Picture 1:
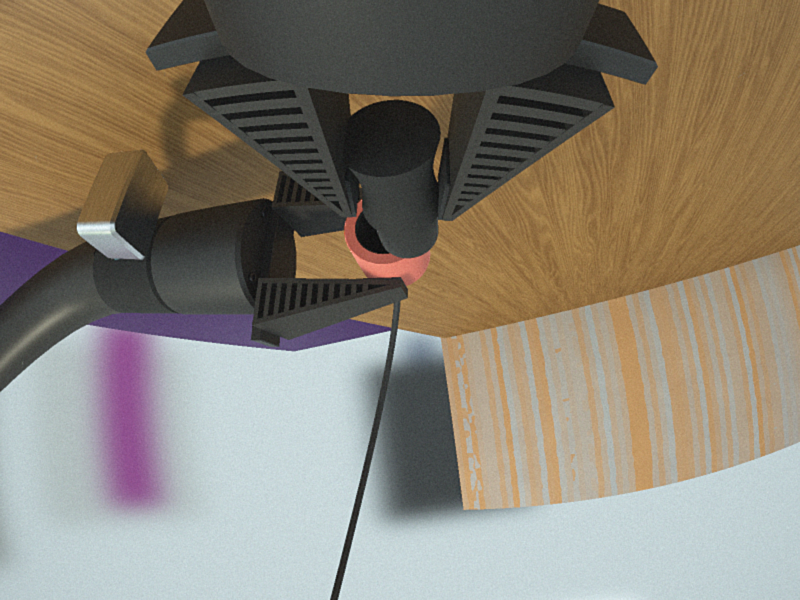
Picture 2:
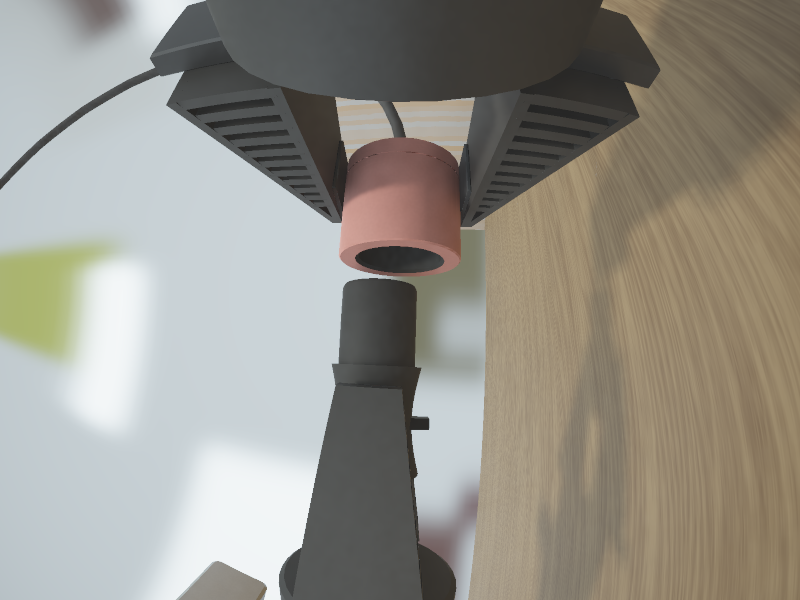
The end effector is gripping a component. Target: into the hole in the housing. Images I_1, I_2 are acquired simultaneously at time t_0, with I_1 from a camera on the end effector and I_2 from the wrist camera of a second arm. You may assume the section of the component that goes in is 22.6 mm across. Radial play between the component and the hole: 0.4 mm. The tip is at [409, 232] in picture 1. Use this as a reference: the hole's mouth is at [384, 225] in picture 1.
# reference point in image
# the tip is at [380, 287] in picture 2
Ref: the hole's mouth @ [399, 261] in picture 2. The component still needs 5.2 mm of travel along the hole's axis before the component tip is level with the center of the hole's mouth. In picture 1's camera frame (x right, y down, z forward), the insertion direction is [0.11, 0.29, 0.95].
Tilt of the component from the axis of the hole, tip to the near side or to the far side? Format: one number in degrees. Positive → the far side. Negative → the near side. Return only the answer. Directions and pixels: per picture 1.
0
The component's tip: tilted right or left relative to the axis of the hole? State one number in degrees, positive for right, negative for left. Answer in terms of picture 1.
0
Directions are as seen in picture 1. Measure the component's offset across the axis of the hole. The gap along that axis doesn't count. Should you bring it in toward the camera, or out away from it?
Out away from it
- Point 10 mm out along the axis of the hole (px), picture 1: [380, 213]
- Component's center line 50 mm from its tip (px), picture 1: [391, 149]
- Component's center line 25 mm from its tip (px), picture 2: [376, 369]
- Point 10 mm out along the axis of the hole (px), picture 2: [398, 295]
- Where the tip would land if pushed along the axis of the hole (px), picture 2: [380, 270]
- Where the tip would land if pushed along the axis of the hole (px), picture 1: [410, 238]
